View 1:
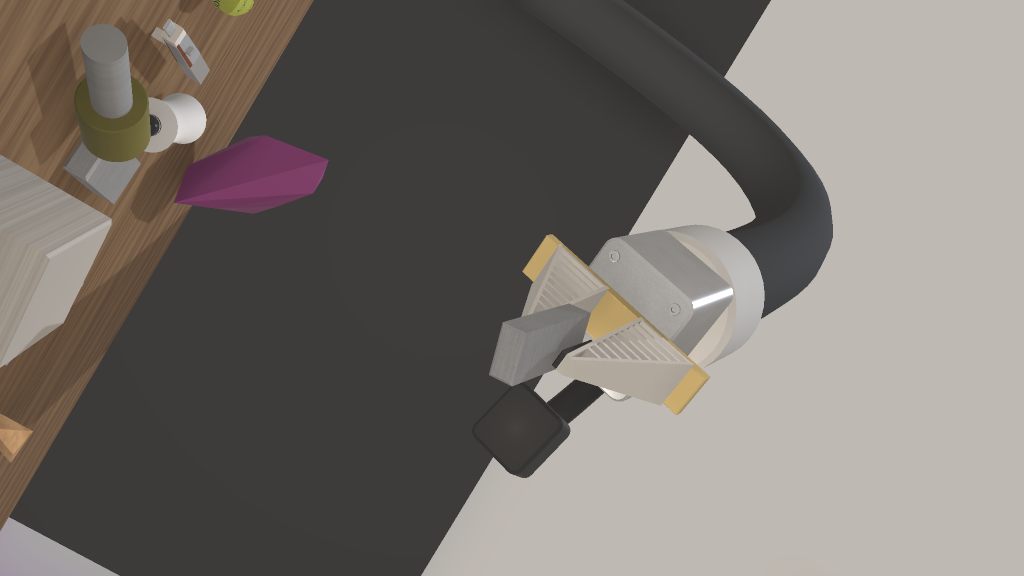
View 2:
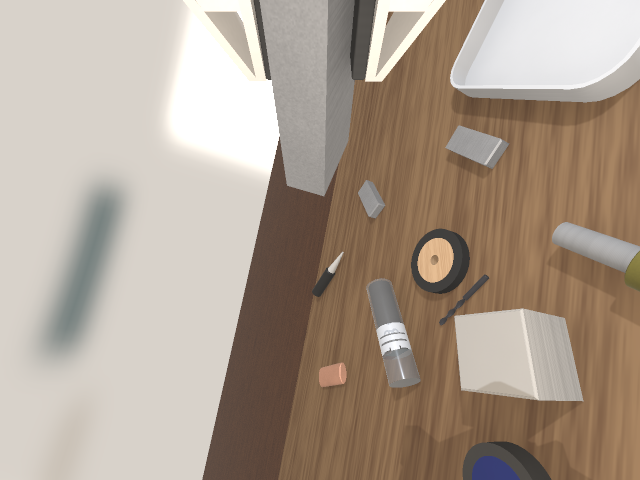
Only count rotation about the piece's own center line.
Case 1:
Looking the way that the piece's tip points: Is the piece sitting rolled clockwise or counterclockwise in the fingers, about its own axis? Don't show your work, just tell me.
clockwise
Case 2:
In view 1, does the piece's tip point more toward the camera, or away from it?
toward
